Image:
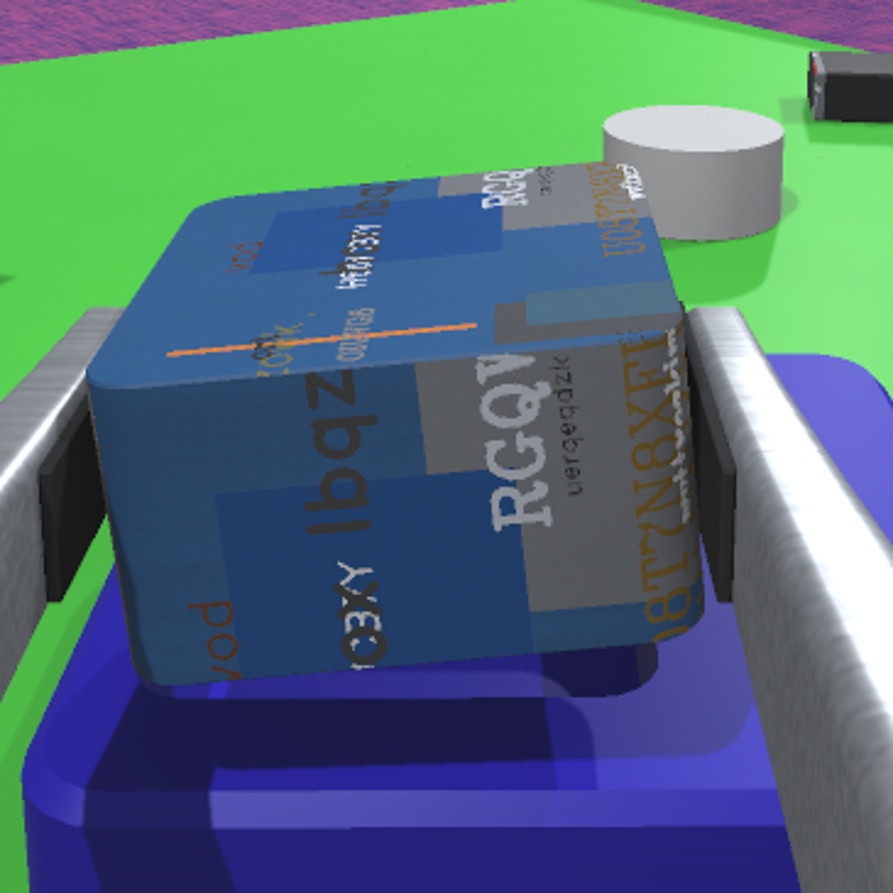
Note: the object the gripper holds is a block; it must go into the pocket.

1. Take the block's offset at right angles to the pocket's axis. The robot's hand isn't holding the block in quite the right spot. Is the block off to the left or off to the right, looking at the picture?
It's off to the right.
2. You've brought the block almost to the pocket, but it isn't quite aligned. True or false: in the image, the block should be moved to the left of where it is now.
True
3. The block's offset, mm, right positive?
2 mm
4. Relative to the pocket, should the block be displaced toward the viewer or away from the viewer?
Away from the viewer
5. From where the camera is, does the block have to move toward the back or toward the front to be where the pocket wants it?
back
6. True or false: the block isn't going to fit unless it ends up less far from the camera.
False
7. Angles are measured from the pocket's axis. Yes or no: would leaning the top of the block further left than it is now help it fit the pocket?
no
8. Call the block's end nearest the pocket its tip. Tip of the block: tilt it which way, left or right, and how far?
6° to the left
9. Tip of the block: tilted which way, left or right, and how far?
6° to the right
